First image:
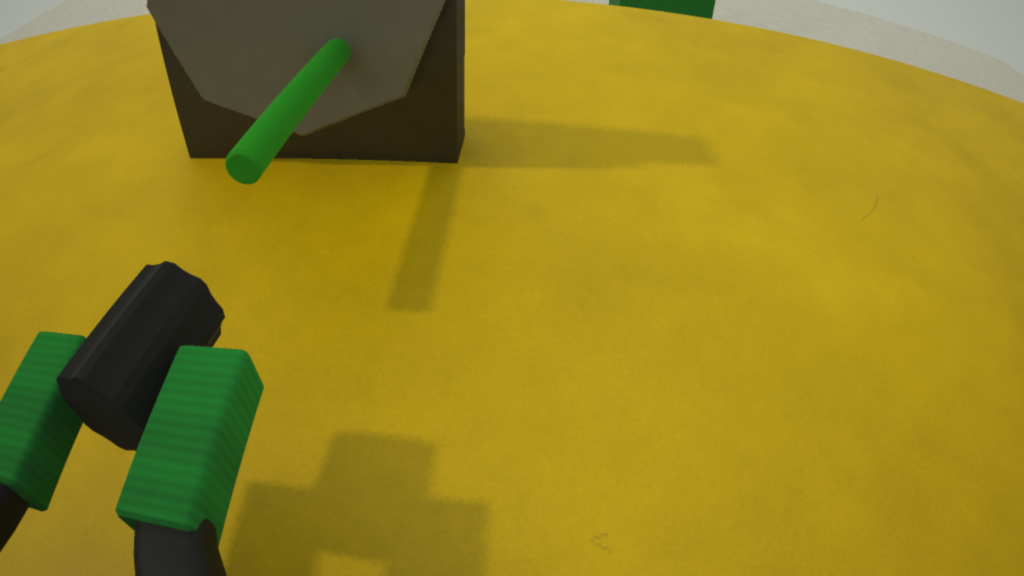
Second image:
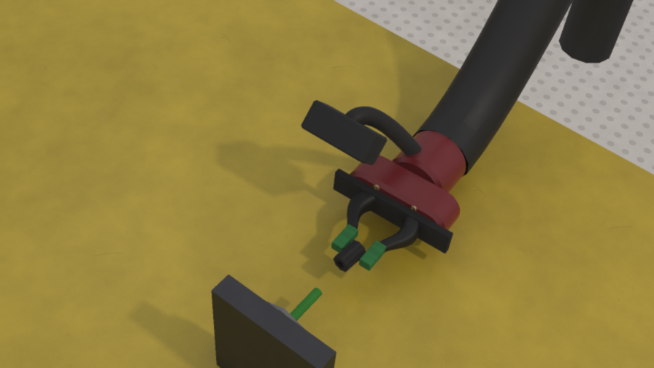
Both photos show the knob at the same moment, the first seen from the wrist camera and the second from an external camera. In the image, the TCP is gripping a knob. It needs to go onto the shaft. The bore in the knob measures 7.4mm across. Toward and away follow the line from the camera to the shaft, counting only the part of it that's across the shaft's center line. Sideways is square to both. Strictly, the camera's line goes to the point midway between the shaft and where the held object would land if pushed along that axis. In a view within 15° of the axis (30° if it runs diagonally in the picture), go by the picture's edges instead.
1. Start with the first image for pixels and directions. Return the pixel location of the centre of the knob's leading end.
(182, 300)

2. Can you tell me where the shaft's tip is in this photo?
(241, 169)

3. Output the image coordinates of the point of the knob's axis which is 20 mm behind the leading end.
(105, 411)

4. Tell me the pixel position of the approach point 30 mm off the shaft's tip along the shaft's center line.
(159, 289)

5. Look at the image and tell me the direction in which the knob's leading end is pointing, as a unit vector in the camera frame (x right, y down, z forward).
[0.15, -0.65, 0.75]

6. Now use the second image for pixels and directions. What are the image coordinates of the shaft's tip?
(318, 290)

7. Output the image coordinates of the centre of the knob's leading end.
(340, 264)

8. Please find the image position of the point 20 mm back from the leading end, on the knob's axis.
(358, 248)

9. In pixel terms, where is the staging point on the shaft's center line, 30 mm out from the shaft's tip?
(343, 264)

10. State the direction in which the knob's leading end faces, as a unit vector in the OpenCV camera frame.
[-0.69, 0.55, -0.48]

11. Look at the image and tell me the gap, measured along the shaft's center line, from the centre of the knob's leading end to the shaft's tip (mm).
30 mm

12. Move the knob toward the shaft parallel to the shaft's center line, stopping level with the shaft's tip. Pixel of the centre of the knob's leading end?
(315, 290)

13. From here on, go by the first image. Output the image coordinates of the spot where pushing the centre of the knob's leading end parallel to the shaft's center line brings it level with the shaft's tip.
(259, 179)

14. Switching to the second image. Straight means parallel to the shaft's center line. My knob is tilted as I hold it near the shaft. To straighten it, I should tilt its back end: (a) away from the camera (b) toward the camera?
a

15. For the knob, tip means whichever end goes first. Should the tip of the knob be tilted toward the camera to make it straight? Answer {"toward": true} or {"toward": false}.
{"toward": true}

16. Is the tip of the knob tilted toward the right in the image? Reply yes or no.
no

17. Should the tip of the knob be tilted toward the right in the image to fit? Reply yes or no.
yes

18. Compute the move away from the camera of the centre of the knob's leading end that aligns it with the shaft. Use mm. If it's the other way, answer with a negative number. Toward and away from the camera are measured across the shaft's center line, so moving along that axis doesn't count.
-3

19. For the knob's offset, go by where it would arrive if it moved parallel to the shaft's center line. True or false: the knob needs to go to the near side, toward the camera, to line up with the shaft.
True

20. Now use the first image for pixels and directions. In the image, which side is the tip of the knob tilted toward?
Right
